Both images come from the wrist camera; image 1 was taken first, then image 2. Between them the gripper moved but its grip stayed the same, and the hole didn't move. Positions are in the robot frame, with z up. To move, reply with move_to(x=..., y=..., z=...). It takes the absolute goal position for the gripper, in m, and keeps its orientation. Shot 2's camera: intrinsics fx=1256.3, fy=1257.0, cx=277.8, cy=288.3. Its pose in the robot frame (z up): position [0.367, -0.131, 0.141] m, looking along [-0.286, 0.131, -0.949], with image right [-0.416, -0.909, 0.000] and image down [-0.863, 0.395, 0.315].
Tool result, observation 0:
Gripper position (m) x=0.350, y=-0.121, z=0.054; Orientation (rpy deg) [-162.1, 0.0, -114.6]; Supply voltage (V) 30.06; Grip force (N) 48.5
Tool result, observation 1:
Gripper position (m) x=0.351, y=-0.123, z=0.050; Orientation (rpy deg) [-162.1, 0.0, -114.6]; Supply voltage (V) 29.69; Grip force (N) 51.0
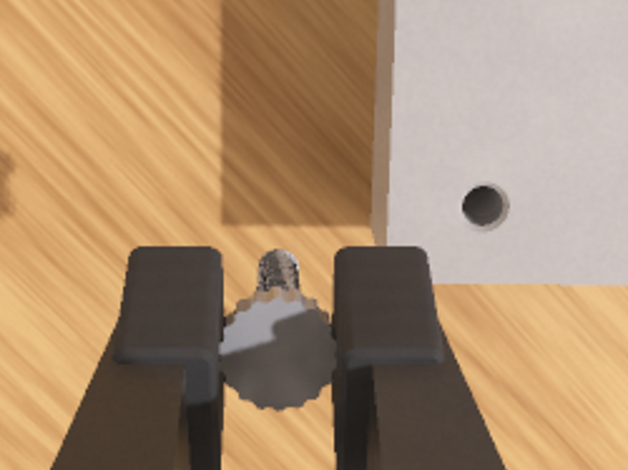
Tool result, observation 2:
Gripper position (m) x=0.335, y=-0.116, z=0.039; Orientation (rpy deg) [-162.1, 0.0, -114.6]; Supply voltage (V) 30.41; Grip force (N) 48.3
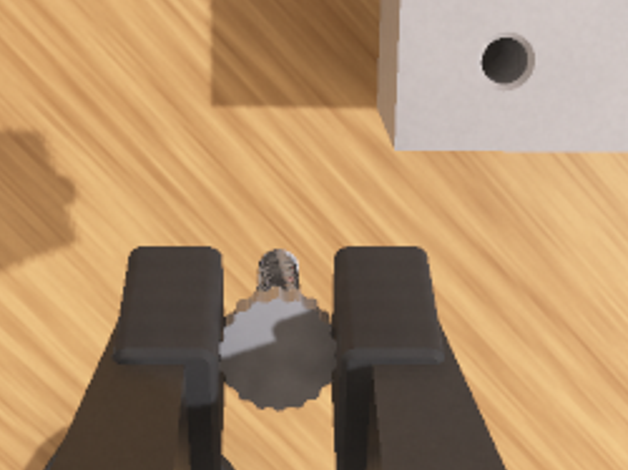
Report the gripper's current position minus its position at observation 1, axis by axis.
x=-0.016, y=0.007, z=-0.011
